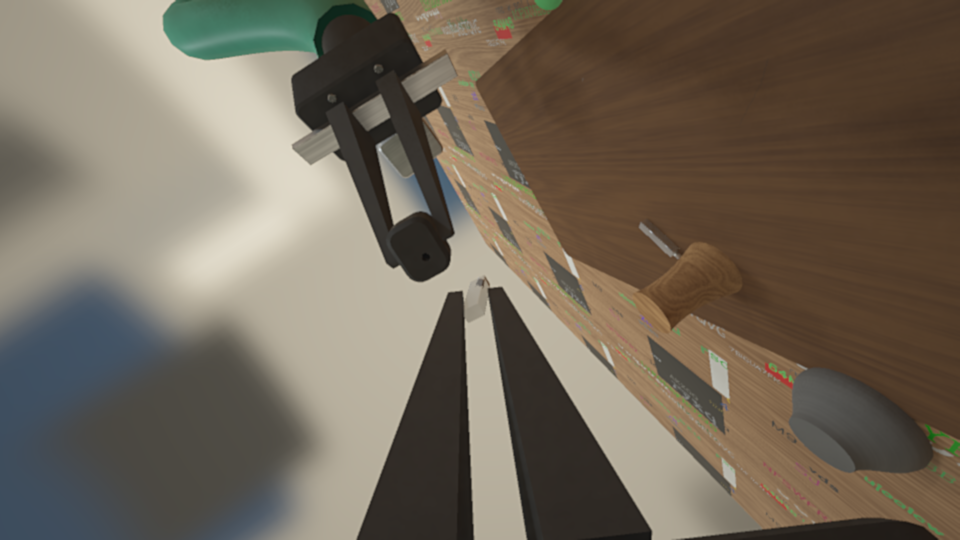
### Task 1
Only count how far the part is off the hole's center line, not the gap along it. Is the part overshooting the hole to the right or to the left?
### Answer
right
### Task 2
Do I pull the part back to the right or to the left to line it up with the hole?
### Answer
left
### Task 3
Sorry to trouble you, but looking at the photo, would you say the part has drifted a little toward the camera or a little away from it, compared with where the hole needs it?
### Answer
away
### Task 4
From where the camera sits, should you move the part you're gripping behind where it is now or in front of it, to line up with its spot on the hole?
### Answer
In front
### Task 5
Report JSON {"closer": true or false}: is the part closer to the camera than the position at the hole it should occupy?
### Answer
{"closer": false}
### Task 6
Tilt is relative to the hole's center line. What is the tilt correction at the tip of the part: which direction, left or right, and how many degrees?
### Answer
Left, 8°
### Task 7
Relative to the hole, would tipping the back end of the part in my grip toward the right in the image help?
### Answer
Yes
